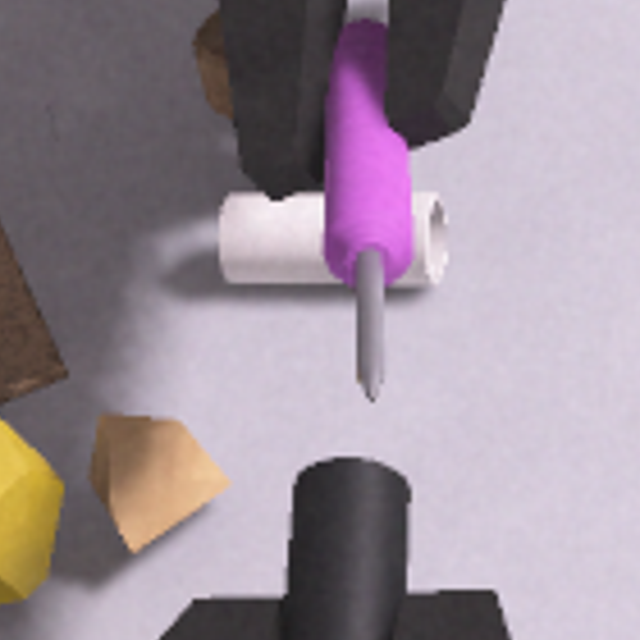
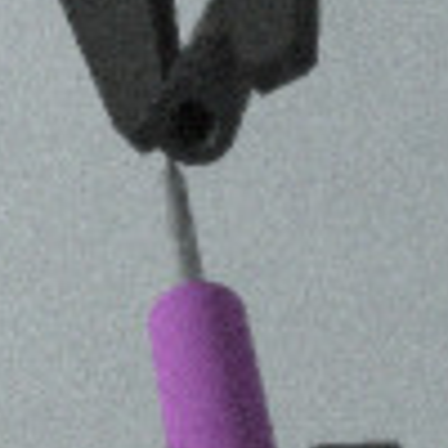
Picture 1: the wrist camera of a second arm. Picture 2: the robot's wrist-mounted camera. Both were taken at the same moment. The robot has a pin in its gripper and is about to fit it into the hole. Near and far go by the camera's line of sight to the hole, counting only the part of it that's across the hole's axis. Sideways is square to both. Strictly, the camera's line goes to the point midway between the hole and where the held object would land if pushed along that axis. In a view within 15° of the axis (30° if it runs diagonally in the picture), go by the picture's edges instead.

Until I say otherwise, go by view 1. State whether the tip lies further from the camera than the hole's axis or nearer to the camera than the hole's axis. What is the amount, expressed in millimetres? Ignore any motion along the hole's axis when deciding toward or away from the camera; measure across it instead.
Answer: 0.4 mm nearer
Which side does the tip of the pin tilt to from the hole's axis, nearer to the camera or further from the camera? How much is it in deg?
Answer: 19.9 deg nearer
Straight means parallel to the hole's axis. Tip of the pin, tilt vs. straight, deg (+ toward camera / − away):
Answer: 19.9°
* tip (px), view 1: (371, 400)
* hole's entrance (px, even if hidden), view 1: (352, 489)
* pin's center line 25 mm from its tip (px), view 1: (368, 232)
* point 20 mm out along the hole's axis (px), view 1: (366, 270)
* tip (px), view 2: (168, 157)
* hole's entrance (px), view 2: (192, 124)
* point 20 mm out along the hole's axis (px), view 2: (154, 210)
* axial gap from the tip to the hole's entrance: 7.5 mm
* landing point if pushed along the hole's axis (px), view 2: (182, 128)
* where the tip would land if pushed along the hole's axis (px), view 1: (366, 487)
